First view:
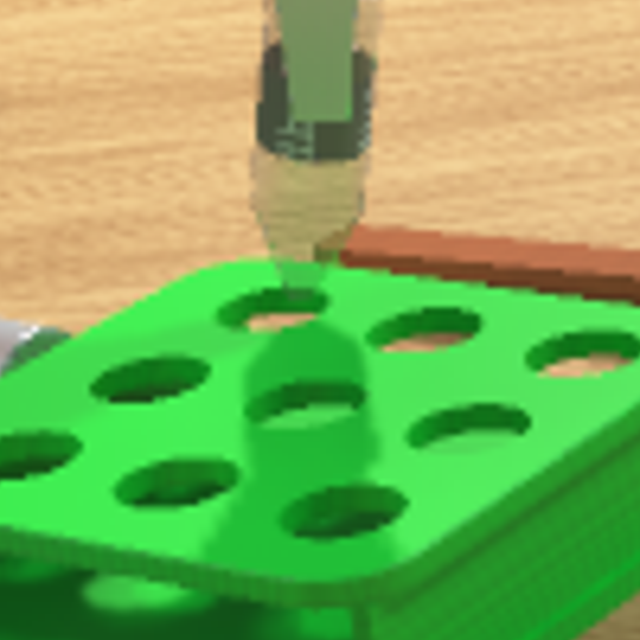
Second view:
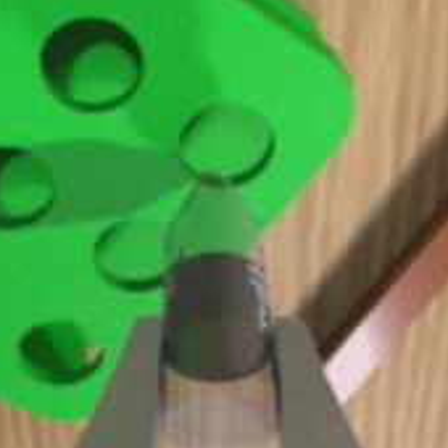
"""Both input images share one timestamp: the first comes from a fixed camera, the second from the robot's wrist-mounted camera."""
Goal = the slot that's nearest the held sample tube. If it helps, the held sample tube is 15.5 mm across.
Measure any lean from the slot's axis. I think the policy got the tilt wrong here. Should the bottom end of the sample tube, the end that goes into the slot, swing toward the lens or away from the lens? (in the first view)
toward

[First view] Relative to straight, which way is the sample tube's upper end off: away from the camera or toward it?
Its upper end is off toward the camera.

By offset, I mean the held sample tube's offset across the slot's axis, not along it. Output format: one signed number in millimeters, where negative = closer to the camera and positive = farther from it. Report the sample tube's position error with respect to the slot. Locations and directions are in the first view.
-3
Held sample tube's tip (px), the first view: (299, 294)
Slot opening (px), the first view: (272, 308)
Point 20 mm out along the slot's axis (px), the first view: (250, 173)
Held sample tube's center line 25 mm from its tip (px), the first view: (313, 129)
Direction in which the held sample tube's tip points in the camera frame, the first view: [-0.13, 0.88, 0.46]
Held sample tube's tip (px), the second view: (212, 177)
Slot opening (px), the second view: (226, 146)
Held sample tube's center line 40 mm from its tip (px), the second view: (219, 382)
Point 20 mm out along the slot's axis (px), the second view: (243, 211)
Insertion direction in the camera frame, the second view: [-0.11, -0.51, 0.85]
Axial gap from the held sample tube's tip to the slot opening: 2 mm
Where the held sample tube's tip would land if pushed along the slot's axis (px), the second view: (210, 169)
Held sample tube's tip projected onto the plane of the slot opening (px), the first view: (302, 311)

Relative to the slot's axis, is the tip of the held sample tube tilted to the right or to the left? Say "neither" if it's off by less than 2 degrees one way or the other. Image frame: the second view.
Right

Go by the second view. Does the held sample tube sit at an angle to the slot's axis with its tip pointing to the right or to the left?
Right

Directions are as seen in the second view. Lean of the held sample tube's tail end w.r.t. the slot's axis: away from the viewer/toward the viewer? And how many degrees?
Away, 12 degrees

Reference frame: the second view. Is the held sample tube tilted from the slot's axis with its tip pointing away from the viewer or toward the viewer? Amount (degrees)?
Toward, 12 degrees
